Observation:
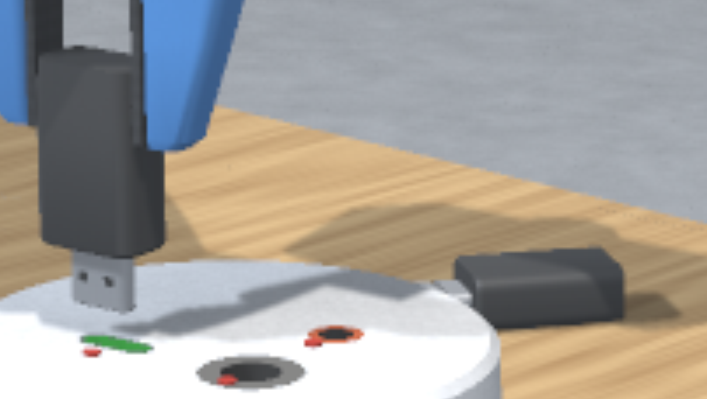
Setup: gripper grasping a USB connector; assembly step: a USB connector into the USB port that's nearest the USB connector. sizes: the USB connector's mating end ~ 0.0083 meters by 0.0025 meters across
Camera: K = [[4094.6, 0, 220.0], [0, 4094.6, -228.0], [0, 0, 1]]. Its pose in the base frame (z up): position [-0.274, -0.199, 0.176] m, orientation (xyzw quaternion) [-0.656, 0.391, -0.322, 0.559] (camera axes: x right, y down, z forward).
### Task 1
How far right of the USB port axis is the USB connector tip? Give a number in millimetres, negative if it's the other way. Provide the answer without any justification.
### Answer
-1.3
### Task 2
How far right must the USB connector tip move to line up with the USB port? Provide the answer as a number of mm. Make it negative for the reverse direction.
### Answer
1.3
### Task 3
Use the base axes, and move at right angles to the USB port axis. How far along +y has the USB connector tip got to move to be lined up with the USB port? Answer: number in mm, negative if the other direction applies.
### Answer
-2.6
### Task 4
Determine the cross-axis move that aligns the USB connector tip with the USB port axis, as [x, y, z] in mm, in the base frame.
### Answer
[-1.8, -2.6, 0.0]
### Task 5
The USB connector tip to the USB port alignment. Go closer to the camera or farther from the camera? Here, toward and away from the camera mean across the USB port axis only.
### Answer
Closer
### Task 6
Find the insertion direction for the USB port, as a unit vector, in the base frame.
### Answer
[0.00, 0.00, -1.00]
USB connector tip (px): (103, 305)
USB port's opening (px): (116, 343)
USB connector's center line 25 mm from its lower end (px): (99, 84)
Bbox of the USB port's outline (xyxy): [81, 335, 151, 352]
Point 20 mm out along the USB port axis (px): (113, 167)
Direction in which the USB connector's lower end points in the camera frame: [0.01, 0.99, 0.17]
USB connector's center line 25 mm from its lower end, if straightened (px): (99, 84)
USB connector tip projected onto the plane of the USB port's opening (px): (104, 336)
